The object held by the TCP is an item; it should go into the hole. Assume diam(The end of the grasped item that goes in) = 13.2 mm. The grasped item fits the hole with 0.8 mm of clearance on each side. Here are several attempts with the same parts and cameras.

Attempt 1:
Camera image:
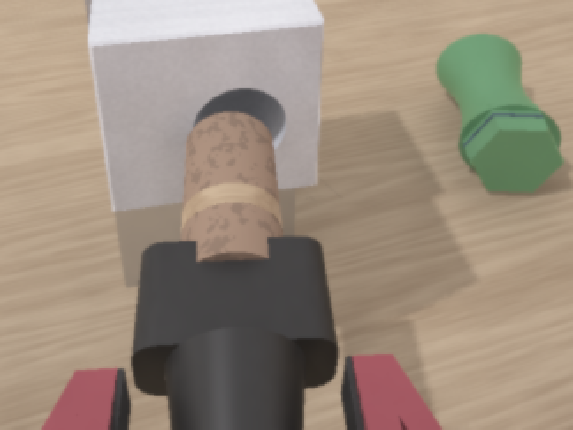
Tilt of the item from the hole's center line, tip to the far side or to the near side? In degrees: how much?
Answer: Near side, 4 degrees
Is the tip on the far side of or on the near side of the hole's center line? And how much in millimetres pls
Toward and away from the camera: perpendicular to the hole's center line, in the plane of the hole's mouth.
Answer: Far side, 0.2 mm
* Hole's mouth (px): (240, 128)

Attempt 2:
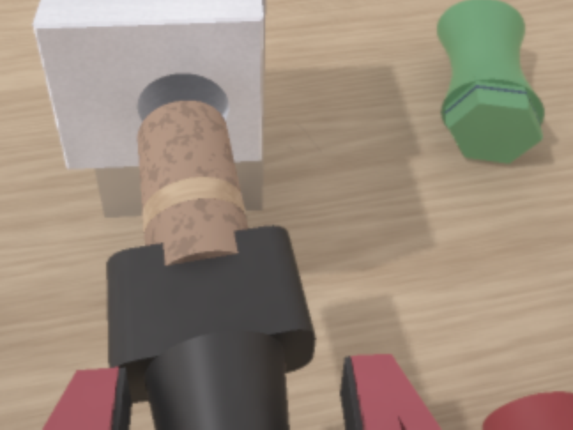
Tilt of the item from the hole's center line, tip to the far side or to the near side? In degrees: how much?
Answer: Near side, 2 degrees
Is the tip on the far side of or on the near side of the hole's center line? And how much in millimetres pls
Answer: Near side, 4.2 mm
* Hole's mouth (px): (183, 107)

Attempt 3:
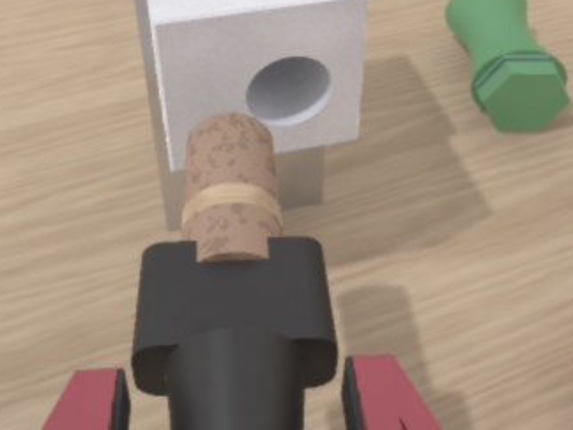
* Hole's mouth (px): (289, 92)

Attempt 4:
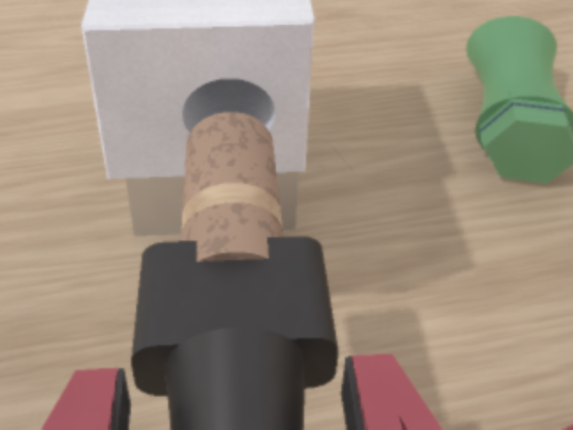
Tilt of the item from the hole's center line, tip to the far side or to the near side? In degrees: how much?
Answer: 0 degrees
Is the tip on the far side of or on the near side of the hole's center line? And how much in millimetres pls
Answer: 0.0 mm
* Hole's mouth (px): (228, 114)

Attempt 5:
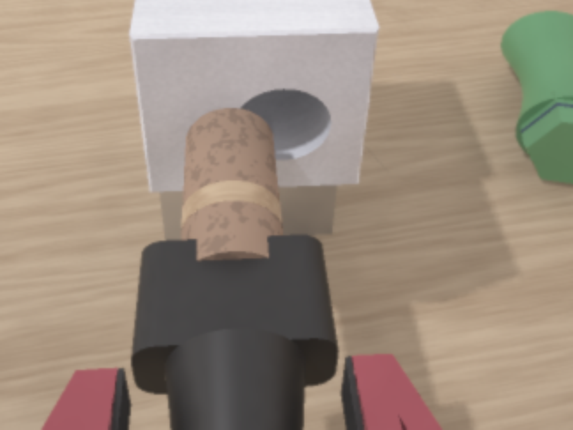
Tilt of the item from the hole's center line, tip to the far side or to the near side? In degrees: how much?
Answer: 0 degrees
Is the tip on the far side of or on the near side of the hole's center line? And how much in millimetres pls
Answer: Far side, 1.6 mm
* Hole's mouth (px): (282, 126)

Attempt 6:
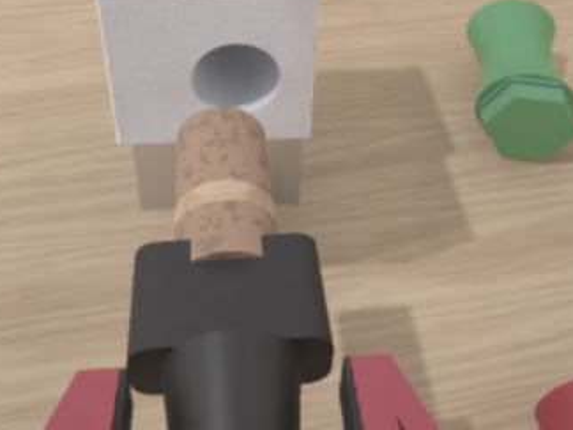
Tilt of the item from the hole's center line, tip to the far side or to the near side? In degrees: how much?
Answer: Near side, 2 degrees
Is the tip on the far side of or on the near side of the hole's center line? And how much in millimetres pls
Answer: Far side, 1.1 mm
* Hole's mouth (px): (236, 80)
